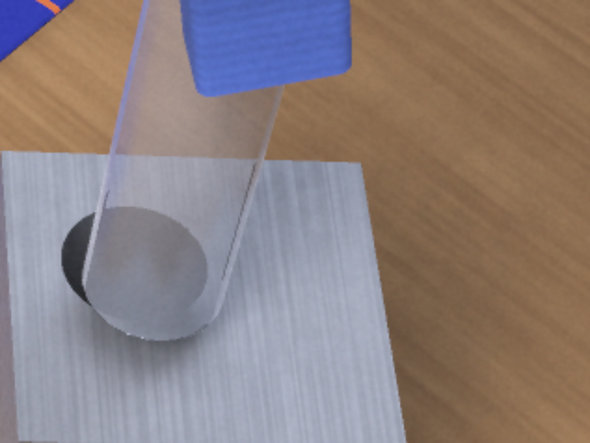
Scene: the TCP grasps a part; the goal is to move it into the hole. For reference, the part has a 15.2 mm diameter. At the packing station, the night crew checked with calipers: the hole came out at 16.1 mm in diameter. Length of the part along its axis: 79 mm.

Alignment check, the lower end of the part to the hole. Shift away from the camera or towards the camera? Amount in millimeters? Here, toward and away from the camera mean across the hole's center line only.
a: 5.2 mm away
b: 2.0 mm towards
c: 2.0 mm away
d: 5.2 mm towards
a

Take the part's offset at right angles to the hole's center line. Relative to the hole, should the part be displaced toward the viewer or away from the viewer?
Away from the viewer

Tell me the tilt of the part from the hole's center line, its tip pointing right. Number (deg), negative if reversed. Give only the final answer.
0

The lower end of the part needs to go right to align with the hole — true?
no

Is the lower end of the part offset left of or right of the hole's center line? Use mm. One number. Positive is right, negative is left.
2.5
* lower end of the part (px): (151, 289)
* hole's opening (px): (134, 263)
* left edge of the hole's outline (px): (62, 246)
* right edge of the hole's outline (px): (206, 280)
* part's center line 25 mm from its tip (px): (190, 137)
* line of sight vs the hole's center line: 39 degrees
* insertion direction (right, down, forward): [-0.01, 0.64, 0.77]
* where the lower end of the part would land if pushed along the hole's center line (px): (148, 304)
